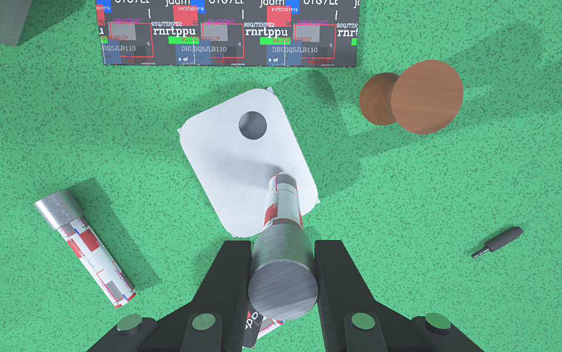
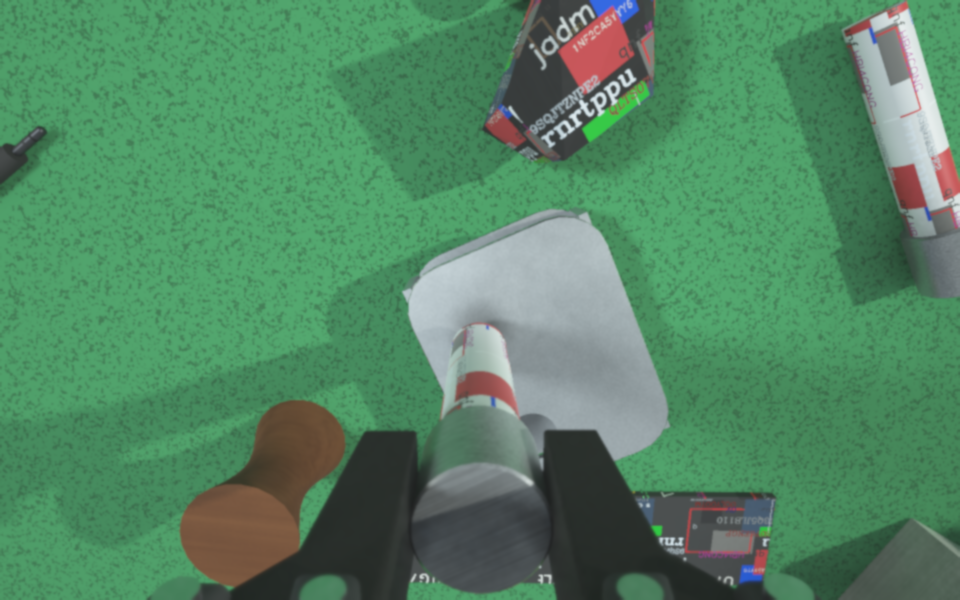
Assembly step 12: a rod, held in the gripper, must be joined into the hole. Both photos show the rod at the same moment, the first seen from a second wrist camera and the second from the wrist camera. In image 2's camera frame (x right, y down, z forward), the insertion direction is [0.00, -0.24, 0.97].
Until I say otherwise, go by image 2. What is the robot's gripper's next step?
Swing the rod's tail end 2.6° away from the camera, pivoting on its tip. Move the rod 14.5 mm right and 38.6 mm away from the camera. Then push it straight in.
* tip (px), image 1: (282, 185)
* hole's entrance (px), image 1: (252, 125)
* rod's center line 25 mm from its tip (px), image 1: (282, 200)
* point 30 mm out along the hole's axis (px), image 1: (247, 130)
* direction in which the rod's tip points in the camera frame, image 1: [0.01, -0.29, 0.96]
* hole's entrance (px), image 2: (532, 436)
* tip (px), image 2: (478, 349)
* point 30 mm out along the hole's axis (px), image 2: (541, 483)
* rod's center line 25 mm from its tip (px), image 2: (479, 374)
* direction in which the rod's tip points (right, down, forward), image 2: [0.00, -0.20, 0.98]
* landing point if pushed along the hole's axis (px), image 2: (478, 339)
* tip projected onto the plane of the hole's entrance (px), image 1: (282, 181)
